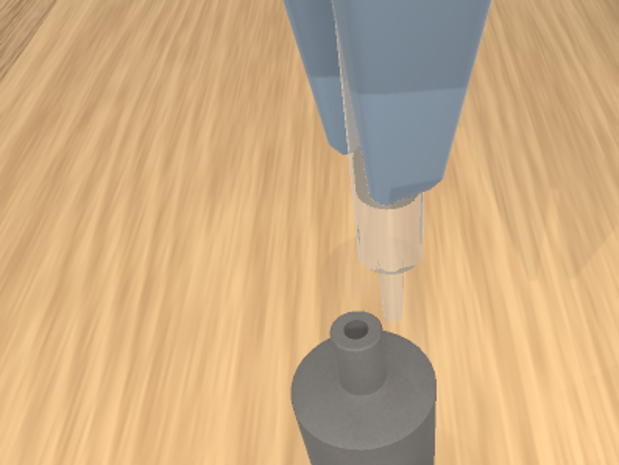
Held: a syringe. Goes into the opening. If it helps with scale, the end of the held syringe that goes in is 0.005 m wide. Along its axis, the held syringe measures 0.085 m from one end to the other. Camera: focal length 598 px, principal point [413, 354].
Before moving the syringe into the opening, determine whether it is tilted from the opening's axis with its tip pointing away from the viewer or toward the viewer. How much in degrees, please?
2.3° away

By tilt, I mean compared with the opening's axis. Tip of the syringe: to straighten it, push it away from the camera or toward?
Toward

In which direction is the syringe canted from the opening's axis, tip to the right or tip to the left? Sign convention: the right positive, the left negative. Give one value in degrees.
-0.7

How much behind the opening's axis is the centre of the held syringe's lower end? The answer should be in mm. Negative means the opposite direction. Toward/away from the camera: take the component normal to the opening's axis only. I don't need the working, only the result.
1

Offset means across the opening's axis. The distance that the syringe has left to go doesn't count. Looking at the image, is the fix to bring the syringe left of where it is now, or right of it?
The fix is to bring it left.

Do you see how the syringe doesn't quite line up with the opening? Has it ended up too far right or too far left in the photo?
It's ended up too far right.

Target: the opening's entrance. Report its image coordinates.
[356, 329]

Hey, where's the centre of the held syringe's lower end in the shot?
[393, 315]

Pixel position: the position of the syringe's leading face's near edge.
[394, 322]

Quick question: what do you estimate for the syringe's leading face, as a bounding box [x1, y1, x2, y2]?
[383, 308, 402, 322]

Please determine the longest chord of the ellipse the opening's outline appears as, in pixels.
25

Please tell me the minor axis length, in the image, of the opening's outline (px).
19

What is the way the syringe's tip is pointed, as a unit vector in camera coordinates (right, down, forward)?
[0.00, 0.58, 0.81]

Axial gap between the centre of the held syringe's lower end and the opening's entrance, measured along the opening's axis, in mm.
3 mm

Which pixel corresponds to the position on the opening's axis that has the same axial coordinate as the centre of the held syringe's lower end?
[354, 321]

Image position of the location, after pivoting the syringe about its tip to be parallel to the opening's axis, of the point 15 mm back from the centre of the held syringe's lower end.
[389, 264]

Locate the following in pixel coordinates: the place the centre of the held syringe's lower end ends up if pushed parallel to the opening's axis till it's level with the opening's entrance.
[393, 323]
